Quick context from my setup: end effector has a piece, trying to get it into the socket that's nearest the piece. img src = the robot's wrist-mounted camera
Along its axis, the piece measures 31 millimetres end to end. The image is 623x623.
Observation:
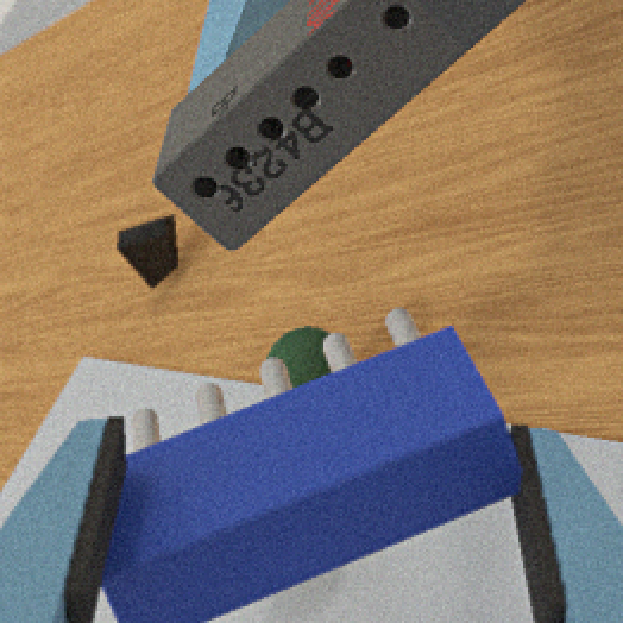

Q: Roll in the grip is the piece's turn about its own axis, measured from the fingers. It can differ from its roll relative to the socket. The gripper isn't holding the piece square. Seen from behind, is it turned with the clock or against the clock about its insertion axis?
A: It's turned against the clock.

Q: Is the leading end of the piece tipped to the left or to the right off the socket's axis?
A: left

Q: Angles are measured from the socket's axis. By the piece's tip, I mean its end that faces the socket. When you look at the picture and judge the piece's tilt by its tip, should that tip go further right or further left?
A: The tip should go further right.

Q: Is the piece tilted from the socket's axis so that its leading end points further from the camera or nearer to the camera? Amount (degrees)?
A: further, 8.0°

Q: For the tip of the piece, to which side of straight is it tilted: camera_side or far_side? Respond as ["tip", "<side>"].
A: ["tip", "far_side"]

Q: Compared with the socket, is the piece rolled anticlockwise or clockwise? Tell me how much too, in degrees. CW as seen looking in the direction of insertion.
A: clockwise, 26.5°

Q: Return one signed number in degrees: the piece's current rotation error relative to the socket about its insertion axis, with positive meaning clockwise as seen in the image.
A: 26.5

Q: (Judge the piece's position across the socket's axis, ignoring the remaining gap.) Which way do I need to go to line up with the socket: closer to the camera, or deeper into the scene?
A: Deeper into the scene.
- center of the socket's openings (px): (271, 129)
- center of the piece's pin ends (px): (272, 369)
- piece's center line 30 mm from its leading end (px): (316, 529)
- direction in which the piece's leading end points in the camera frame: [-0.17, -0.21, 0.96]
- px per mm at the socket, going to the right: 6.0
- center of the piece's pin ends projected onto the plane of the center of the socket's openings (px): (289, 124)
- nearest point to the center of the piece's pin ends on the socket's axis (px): (247, 377)
